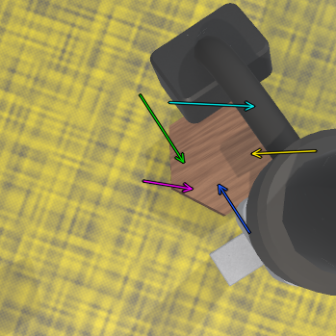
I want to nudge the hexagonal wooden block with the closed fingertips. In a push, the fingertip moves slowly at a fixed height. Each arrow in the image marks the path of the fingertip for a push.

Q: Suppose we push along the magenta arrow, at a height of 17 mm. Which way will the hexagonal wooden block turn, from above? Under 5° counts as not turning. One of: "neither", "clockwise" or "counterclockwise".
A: counterclockwise
